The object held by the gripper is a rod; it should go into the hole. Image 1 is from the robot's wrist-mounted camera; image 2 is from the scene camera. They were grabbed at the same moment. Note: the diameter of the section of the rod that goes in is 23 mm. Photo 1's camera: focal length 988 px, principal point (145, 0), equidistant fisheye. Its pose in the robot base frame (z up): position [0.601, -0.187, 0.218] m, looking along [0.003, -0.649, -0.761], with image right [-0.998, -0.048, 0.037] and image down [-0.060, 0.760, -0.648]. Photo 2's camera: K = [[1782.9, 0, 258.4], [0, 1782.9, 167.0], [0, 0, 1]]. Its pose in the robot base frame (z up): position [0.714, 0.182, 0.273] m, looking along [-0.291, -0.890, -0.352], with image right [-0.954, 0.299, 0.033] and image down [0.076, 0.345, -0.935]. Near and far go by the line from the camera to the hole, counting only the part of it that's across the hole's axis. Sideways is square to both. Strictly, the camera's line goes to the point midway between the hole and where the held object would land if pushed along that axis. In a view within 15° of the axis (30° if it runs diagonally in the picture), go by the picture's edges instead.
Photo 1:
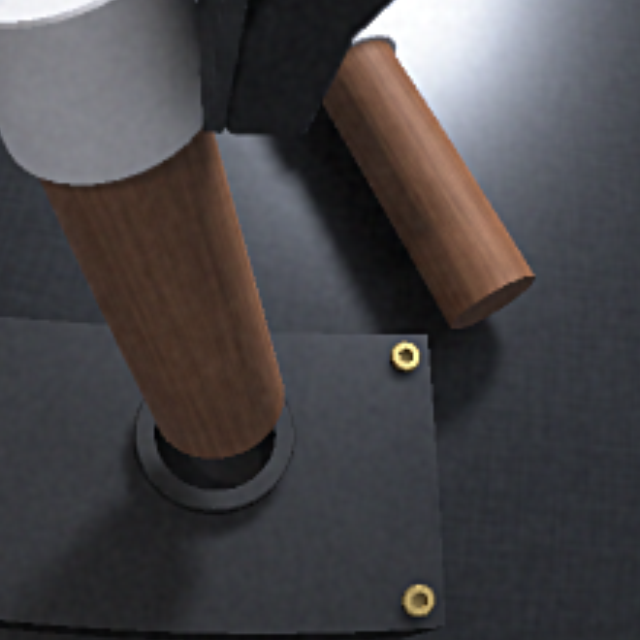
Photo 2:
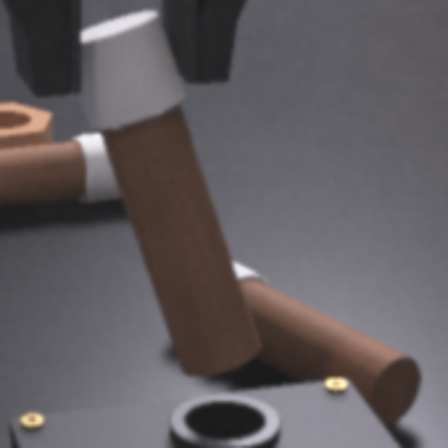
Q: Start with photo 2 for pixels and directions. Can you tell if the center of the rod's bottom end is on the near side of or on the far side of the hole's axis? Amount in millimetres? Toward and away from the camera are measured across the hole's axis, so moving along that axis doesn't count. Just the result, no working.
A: far side, 0.3 mm
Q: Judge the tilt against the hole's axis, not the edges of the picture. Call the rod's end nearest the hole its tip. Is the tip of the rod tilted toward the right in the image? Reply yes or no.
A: yes
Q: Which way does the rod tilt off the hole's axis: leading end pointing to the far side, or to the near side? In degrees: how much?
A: near side, 7°
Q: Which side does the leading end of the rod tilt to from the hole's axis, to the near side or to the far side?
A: near side
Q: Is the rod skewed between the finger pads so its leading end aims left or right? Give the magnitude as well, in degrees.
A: right, 16°
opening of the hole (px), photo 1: (215, 432)
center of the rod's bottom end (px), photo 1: (218, 400)
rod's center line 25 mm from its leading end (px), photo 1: (189, 323)
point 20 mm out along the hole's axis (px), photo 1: (226, 402)
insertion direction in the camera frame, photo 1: [-0.04, 0.65, 0.76]
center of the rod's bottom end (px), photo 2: (221, 358)
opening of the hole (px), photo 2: (225, 420)
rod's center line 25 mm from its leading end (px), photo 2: (193, 275)
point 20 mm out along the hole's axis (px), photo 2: (227, 355)
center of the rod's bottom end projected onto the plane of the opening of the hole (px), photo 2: (219, 419)
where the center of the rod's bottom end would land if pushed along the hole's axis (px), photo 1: (208, 429)
